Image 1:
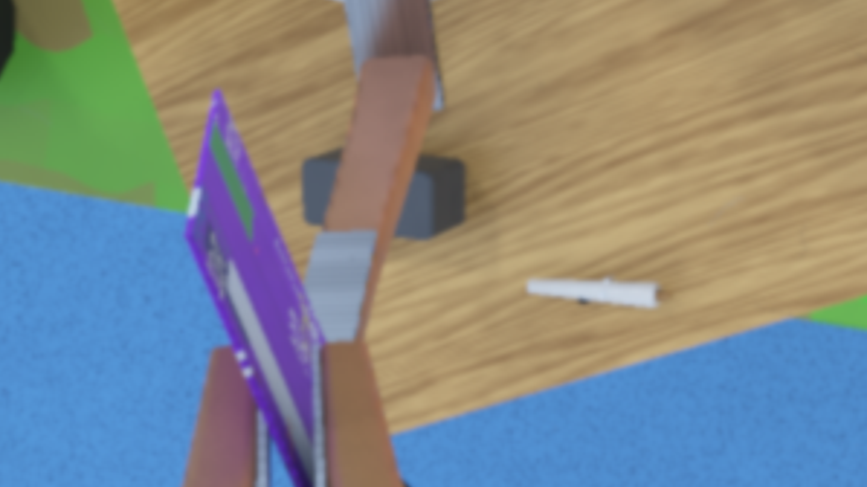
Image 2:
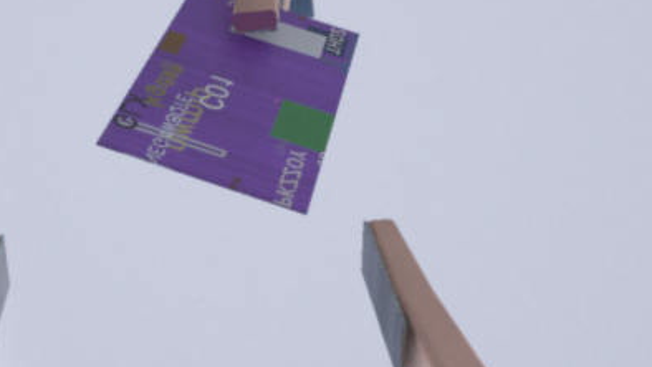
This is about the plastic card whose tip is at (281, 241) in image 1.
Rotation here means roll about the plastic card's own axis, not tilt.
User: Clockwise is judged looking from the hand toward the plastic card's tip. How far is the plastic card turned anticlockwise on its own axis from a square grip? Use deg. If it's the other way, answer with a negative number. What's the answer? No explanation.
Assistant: 20
